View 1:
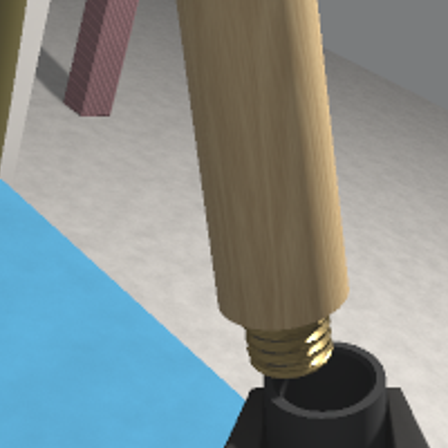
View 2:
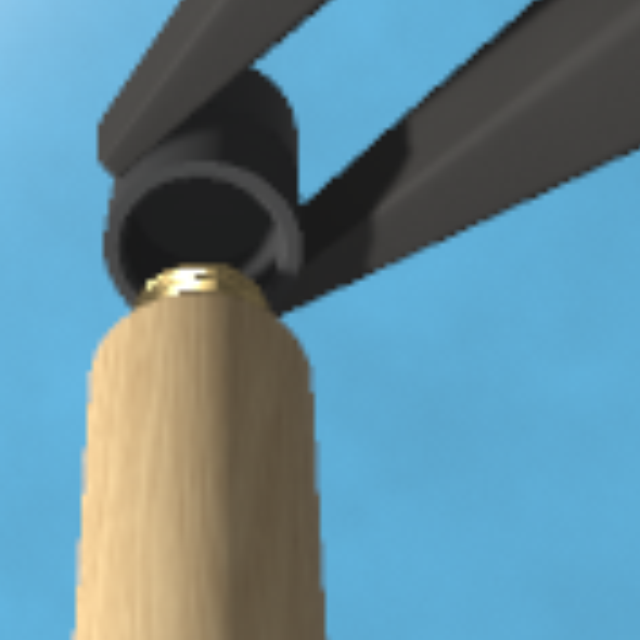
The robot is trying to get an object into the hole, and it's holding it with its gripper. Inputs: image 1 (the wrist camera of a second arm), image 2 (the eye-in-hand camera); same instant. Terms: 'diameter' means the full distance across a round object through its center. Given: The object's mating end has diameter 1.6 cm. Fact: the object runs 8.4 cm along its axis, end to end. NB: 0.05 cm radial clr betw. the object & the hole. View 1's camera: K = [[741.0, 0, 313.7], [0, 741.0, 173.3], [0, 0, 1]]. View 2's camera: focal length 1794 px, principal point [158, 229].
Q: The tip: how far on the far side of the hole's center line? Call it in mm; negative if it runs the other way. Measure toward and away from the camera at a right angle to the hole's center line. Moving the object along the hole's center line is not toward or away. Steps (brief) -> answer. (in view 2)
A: View 2: tip at [201, 318], hole at [202, 250]
View 1: tip at [291, 354], hole at [324, 376]
Let g be the gap along the axis, d the offset away from view 2's camera, and s the offset to the right in view 2
s ≈ 0.4 mm
In view 2 it looks 7.7 mm out along the axis: 0.47 g + 0.88 d = 7.7
In view 1 it looks 4.2 mm out along the axis: 0.8 g + 0.43 d - 0.42 s = 4.2
Solving: g = 1.1 mm, d = 8.2 mm
Answer: +8.2
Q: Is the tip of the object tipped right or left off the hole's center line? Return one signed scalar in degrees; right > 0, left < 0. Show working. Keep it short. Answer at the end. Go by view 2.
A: Tip at [201, 318]
30 mm back along its center line: [200, 487]
If it were straight, that would be at [191, 474]
The difference has a component of 10.4 px right
At about 10.31 px/mm, that's 10.4 / 10.31 = 1.0 mm
Its back end leans asin(1.0 / 30) = 2° that way, so its tip points left
Answer: -2
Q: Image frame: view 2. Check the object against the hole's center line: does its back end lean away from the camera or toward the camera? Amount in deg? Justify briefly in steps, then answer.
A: If it were straight, the object would be seen about 30° from end-on
It's seen about 33° from end-on
Its back end leans 33 - 30 = 3° away from the camera, so its tip points toward the camera
Answer: 3° away
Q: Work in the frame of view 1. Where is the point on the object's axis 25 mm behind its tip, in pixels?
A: [275, 232]
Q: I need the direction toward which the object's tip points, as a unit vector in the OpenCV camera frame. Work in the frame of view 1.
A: [0.09, 0.93, 0.36]
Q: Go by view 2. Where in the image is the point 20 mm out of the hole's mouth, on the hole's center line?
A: [195, 344]
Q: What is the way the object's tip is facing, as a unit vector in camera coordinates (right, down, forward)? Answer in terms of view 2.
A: [0.02, -0.51, 0.86]
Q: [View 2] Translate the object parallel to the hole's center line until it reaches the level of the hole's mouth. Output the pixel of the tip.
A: [201, 313]
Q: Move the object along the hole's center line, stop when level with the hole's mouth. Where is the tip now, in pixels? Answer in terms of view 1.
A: [291, 358]
